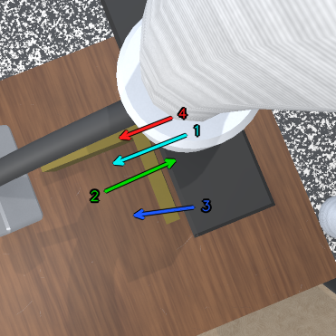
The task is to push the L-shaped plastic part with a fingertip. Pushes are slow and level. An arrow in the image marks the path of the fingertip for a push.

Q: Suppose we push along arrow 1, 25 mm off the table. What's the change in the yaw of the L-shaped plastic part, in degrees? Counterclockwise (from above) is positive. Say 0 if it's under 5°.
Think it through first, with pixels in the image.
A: The push goes from (185, 135) to (114, 163).
In the image, it goes mostly left.
The center of mass is at (123, 160).
The push's line passes through the center of mass.
Pushing left, through the center of mass, slides it with almost no turn.
Answer: 0
